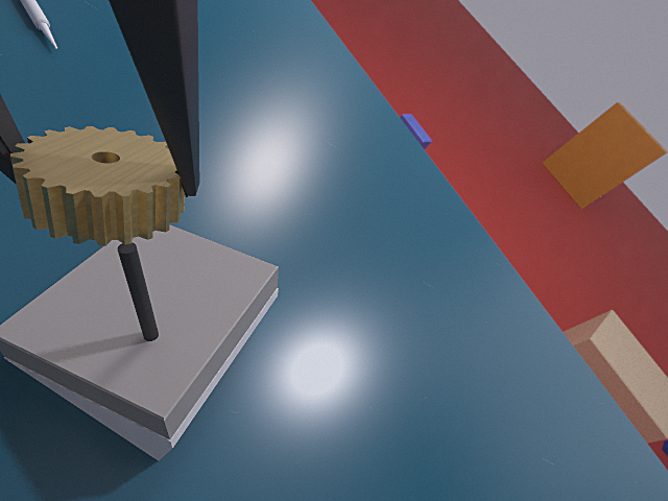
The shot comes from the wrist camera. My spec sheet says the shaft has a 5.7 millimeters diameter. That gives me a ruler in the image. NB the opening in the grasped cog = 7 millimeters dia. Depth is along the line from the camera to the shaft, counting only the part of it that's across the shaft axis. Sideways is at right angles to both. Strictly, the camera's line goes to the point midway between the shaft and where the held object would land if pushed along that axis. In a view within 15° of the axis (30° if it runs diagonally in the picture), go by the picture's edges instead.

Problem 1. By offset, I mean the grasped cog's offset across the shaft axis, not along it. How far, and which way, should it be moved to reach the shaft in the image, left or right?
1 mm right

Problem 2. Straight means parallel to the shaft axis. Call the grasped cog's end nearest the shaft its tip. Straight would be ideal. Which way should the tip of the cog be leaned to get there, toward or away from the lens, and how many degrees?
Away from the lens, 2.6°

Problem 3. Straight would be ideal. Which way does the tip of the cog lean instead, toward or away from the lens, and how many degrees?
Toward the lens, 2.6°

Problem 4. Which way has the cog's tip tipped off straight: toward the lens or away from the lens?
Toward the lens, by 2.6°.

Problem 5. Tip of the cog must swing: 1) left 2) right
2

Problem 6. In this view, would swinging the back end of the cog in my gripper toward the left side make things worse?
No

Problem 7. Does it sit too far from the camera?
Yes.

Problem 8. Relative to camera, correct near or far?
Near
